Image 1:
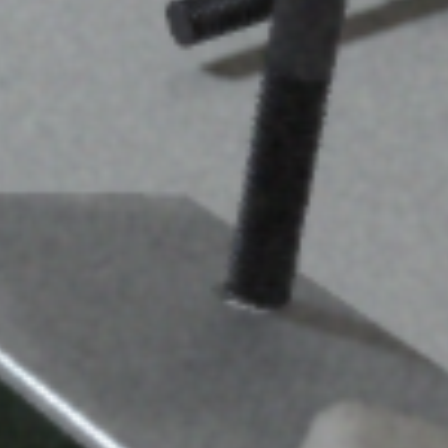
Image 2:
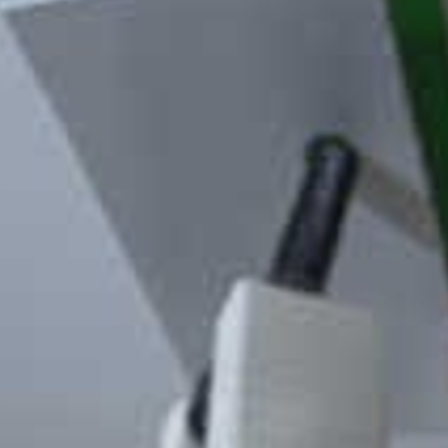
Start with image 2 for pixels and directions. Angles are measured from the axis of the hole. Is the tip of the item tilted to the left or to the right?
The tip is tilted to the right.
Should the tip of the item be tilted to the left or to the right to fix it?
The tip should be tilted to the left.
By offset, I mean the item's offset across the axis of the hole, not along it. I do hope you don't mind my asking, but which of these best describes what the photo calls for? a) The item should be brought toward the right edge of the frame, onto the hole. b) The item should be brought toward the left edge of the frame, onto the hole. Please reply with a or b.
b
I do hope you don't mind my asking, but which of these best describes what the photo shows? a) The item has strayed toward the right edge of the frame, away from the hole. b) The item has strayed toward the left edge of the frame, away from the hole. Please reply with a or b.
a
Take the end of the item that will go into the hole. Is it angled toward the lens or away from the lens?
Toward the lens
